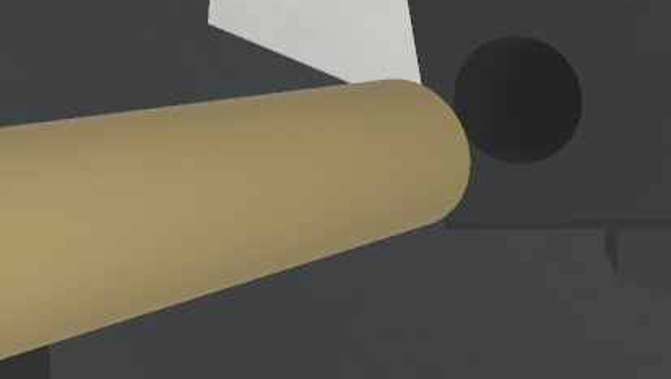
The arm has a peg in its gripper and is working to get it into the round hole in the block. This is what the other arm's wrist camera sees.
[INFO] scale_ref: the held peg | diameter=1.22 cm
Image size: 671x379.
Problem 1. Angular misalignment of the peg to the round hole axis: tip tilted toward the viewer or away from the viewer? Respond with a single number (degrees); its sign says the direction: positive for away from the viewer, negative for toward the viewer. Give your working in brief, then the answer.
If it were straight, the peg would be seen about 36° from end-on
It's seen about 35° from end-on
Its back end leans 36 - 35 = 1° toward the viewer, so its tip points away from the viewer
So: 1
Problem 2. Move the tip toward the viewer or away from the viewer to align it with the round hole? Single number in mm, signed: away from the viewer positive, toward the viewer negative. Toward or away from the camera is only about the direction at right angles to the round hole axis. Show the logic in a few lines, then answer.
Tip at (402, 151), round hole at (513, 99)
Gap along the axis ≈ 21.0 mm
Pushed straight in, it lands at (535, 136)
Its miss has a component of 16.8 px toward the viewer
Scale that way ≈ 10.18 px/mm
Offset = 16.8 / 10.18 = 1.7 mm
So: 1.7
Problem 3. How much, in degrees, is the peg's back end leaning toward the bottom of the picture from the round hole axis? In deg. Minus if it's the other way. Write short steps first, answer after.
Tip at (402, 151)
30 mm back along its center line: (113, 214)
If it were straight, that would be at (103, 184)
The difference has a component of 30.2 px toward the bottom of the picture
At about 16.42 px/mm, that's 30.2 / 16.42 = 1.8 mm
Its back end leans asin(1.8 / 30) = 3° that way, so its tip points toward the top of the picture
So: 3
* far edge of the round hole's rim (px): (454, 105)
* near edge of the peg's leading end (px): (465, 147)
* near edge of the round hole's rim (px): (581, 92)
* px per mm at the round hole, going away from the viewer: 10.0
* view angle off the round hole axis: 29 deg
